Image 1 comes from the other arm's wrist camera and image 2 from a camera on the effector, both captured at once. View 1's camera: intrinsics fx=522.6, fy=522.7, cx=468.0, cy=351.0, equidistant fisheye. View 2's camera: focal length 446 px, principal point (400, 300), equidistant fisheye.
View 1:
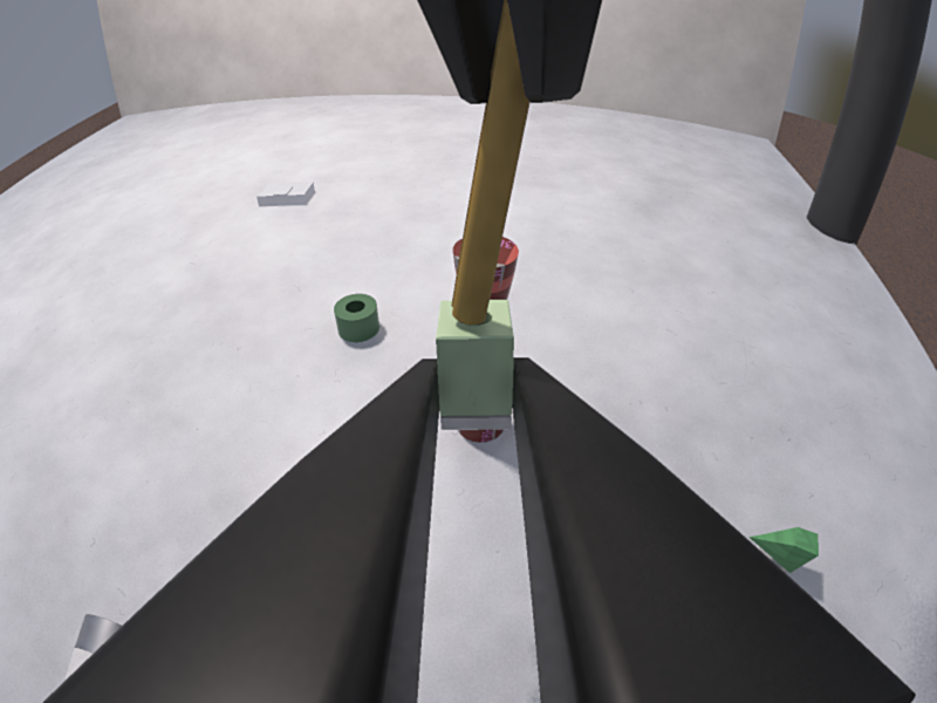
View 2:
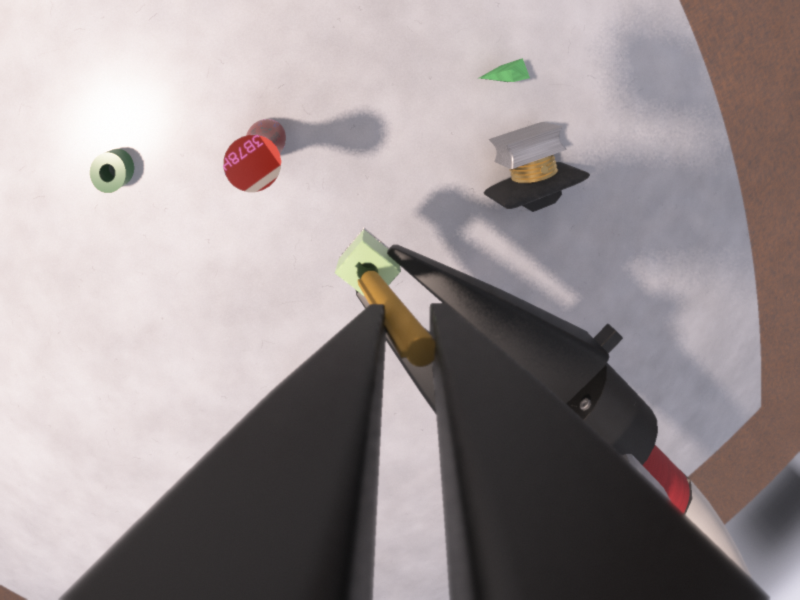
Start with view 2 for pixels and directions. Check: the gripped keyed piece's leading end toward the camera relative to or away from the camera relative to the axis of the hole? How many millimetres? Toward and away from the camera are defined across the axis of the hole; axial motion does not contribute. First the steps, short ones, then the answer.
View 2: tip at (370, 280), hole at (367, 272)
View 1: tip at (468, 316), hole at (474, 316)
Let g be the gap along the axis, d the offset away from view 2's camera, and s the offset to the right in view 2
s ≈ 1.2 mm
In view 2 it looks 2.7 mm out along the axis: 0.3 g + 0.96 d - 0.01 s = 2.7
In view 1 it looks 0.2 mm out along the axis: 0.89 g - 0.27 d - 0.36 s = 0.2
Solving: g = 1.4 mm, d = 2.4 mm
Final answer: Away, 2.4 mm
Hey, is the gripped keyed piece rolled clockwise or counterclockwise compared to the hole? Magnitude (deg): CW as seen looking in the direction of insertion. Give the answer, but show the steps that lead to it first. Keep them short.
Across its tip, its midline runs from (359, 281) to (382, 279)
Matched to the hole, that would run from (361, 273) to (379, 287)
So it's rolled about 42° counterclockwise
Final answer: Counterclockwise, 42°
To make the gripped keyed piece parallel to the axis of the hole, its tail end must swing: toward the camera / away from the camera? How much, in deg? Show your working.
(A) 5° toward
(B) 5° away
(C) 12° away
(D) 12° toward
Tip at (370, 280)
50 mm back along its center line: (404, 326)
If it were straight, that would be at (368, 343)
The difference has a component of 16.9 px toward the camera
At about 3.67 px/mm, that's 16.9 / 3.67 = 4.6 mm
Its tail end leans asin(4.6 / 50) = 5° that way, so its tip points away from the camera
Final answer: B
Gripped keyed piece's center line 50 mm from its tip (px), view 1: (515, 70)
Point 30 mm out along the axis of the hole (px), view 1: (472, 176)
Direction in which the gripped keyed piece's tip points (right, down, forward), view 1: [-0.16, 0.81, 0.57]
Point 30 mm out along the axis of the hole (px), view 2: (365, 303)
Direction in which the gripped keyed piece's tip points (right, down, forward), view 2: [-0.23, -0.27, 0.94]
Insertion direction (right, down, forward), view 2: [-0.05, -0.35, 0.93]
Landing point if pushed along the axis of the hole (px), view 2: (370, 279)
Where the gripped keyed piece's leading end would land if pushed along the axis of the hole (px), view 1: (468, 322)
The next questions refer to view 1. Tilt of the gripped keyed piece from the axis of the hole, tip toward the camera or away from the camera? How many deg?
Away, 5°
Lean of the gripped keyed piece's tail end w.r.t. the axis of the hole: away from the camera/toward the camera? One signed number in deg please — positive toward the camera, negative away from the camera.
+5
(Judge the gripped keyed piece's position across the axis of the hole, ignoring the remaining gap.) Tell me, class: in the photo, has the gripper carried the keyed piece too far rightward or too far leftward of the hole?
It has carried it too far leftward.
